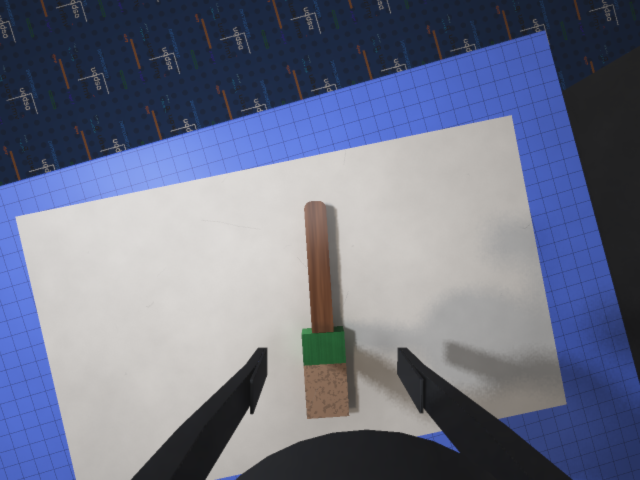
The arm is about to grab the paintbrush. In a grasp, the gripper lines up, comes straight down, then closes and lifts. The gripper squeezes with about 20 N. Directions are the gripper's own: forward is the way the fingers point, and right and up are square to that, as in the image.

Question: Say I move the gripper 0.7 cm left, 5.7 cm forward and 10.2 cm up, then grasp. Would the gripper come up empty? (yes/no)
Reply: no

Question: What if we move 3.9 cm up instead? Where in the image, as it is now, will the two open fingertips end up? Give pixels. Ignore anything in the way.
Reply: (267, 297) and (397, 297)

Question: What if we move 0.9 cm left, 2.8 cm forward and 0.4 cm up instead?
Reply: (262, 337) and (372, 337)
